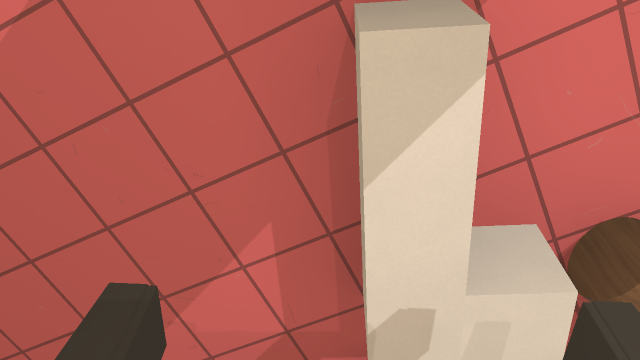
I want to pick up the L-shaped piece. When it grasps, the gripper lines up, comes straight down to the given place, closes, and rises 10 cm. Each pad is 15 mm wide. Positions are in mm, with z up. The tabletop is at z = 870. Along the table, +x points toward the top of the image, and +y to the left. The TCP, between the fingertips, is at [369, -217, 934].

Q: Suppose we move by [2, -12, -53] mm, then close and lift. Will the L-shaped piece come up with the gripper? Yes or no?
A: Yes

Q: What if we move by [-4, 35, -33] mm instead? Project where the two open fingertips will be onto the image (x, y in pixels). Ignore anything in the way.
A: [63, 229] and [369, 240]
